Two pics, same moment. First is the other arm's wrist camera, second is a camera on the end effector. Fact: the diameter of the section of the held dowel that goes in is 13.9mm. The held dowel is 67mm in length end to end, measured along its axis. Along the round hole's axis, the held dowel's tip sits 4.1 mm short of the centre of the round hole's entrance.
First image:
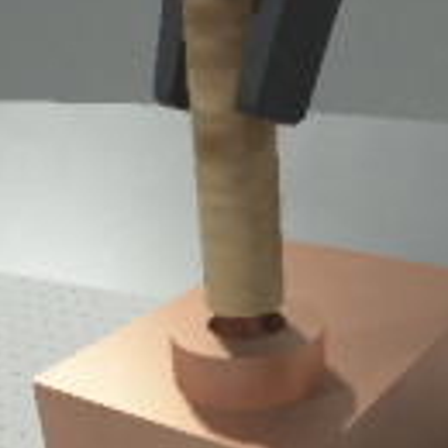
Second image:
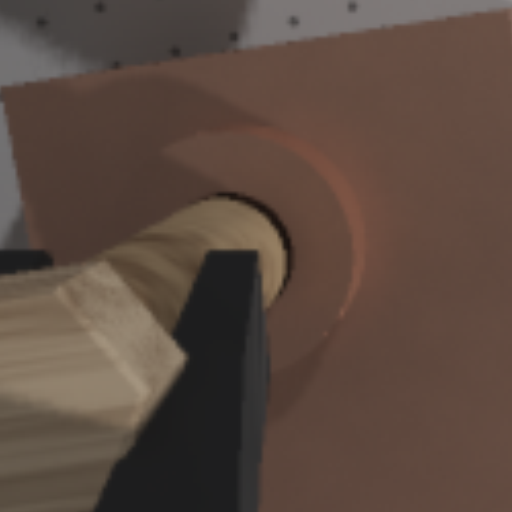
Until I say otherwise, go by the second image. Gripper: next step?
It's lined up and straight, so guide it straight in.
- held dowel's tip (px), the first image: (245,301)
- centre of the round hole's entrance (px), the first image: (246,322)
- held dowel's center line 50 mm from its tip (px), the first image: (227,12)
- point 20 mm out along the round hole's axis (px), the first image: (240,215)
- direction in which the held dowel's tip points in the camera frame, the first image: [0.06, 0.90, 0.43]
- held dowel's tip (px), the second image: (221,262)
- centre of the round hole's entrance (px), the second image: (228,256)
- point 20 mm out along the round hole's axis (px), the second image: (185,287)
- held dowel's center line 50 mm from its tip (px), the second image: (83,361)
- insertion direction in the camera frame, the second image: [0.00, -0.10, 0.99]
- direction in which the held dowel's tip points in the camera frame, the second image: [0.00, -0.10, 0.99]
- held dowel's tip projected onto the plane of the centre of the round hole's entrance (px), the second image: (229,256)
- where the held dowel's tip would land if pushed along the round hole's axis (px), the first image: (246,322)
